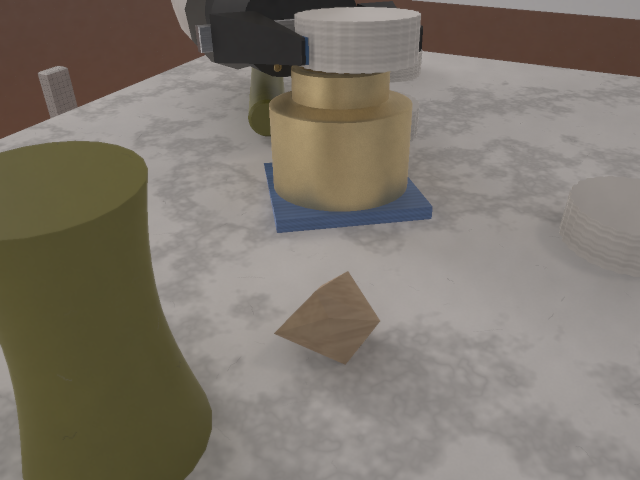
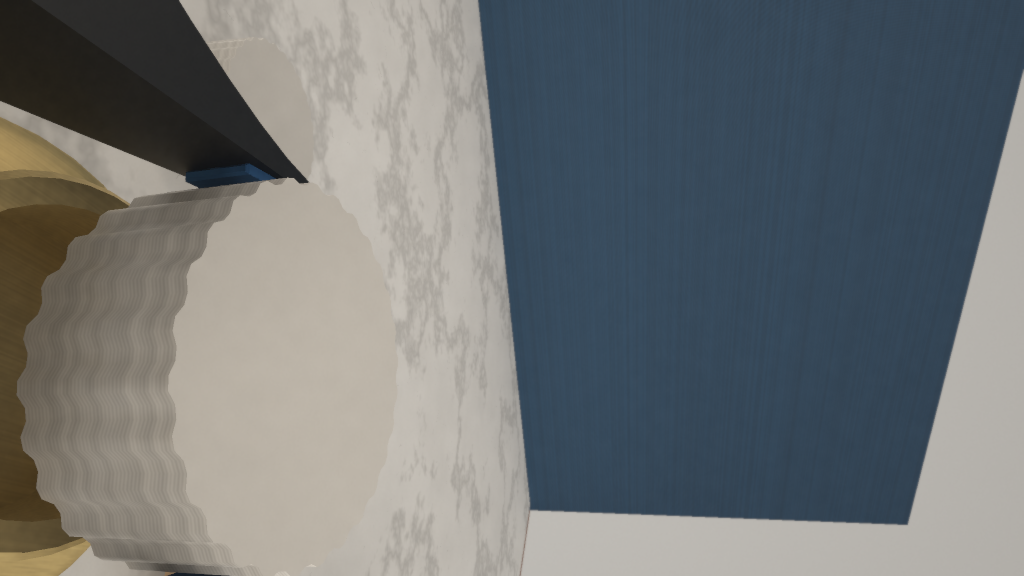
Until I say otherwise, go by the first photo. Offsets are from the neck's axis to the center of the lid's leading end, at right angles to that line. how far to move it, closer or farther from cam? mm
farther, 16 mm
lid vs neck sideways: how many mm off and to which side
8 mm, right
